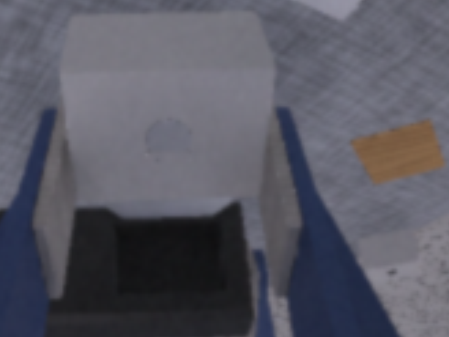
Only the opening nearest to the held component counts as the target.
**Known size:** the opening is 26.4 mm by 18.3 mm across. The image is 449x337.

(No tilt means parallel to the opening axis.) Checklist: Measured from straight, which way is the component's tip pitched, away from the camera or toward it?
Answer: The tip is pitched 15.0° toward the camera.

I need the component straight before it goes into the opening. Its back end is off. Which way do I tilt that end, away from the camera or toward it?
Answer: Toward the camera.
